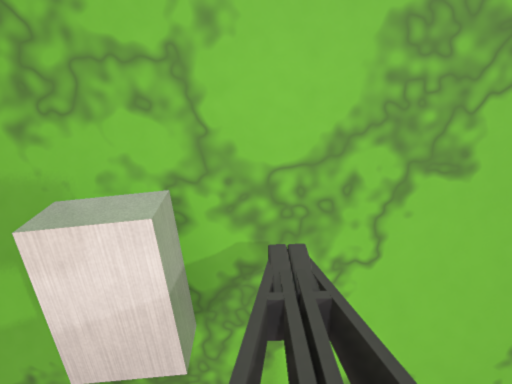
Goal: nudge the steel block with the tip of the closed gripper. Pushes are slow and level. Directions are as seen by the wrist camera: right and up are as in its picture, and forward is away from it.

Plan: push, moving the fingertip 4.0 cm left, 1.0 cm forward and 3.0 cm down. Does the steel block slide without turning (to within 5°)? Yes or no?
No

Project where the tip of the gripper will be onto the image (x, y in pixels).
(162, 341)

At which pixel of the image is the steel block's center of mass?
(120, 287)

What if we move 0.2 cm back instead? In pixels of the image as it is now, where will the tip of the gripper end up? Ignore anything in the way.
(287, 258)

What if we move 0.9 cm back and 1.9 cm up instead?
(289, 194)
